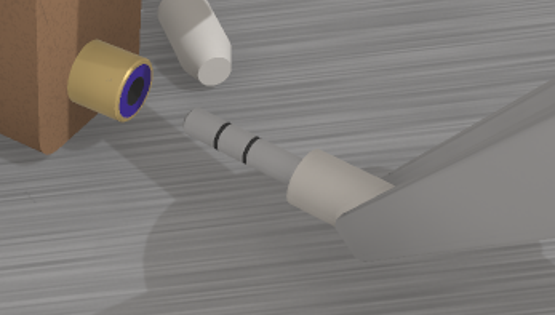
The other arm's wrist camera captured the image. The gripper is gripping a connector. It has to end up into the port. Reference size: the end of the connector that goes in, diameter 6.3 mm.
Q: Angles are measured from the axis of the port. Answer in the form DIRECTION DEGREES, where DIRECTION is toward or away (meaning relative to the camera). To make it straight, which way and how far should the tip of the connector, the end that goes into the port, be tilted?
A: toward 4

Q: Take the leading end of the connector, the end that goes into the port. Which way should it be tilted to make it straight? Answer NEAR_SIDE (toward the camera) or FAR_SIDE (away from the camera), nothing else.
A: NEAR_SIDE

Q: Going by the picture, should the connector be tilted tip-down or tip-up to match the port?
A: tip-down

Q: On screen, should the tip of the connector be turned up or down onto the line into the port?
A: down

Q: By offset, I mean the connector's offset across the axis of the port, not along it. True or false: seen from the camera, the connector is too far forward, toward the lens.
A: False

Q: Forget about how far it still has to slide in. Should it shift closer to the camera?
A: Yes
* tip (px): (189,119)
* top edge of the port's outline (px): (141,76)
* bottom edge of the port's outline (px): (129,105)
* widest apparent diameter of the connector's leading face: 20 px
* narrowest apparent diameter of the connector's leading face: 9 px
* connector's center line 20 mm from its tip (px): (264,156)
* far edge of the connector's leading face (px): (193,120)
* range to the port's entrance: 31.3 cm
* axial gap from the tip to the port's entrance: 13.3 mm
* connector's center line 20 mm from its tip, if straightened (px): (269,152)
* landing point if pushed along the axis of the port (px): (138,98)
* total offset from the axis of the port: 3.1 mm
